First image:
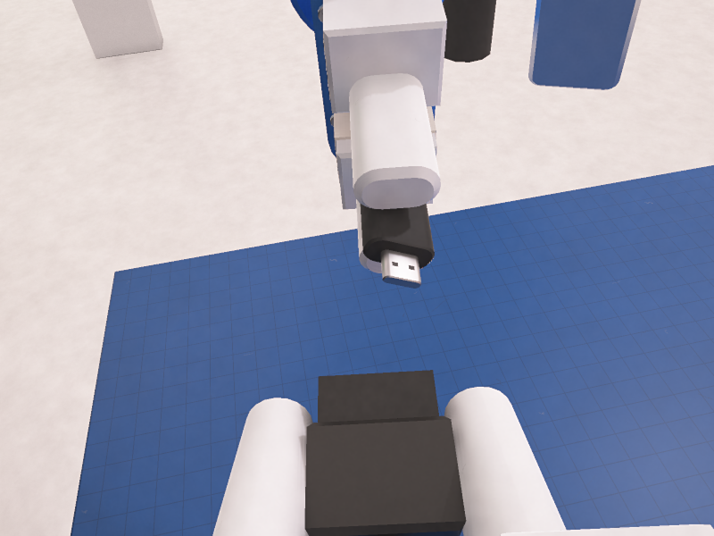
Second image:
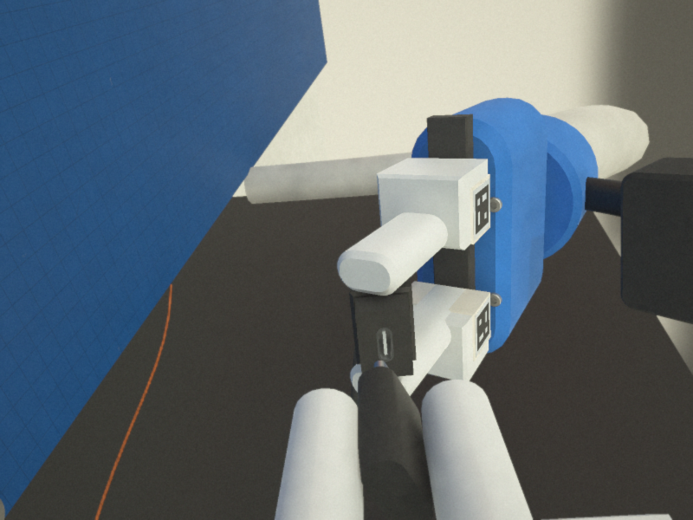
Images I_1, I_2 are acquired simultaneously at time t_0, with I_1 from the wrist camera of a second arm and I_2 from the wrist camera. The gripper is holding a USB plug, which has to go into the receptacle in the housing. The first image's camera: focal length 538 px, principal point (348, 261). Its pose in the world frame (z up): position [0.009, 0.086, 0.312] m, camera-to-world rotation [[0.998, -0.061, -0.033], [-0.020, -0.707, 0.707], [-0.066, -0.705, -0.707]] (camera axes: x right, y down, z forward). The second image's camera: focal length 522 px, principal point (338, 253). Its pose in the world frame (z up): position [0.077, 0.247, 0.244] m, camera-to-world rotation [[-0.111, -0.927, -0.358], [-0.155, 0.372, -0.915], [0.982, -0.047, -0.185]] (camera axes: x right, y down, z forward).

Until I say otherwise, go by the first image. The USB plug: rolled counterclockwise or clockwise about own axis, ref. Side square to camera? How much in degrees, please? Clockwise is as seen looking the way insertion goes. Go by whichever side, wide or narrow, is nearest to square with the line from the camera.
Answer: Counterclockwise, 29°
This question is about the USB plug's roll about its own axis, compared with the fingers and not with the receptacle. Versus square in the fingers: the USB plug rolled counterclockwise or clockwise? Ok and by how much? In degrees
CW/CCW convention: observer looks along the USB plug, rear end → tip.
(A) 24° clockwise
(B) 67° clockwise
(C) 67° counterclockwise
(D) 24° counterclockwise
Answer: D
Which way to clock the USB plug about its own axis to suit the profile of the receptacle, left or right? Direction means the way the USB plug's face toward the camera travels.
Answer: Left
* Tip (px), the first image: (402, 282)
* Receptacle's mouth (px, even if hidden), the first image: (376, 390)
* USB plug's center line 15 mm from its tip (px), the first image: (396, 226)
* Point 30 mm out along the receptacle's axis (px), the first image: (367, 254)
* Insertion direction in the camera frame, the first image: [0.03, 0.79, -0.62]
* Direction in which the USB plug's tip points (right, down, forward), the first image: [0.03, 0.79, -0.62]
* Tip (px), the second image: (386, 375)
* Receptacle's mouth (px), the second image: (385, 344)
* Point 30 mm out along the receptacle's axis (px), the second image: (392, 427)
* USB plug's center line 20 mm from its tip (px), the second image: (393, 446)
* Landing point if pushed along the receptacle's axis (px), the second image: (382, 321)
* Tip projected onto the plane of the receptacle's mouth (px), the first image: (413, 388)
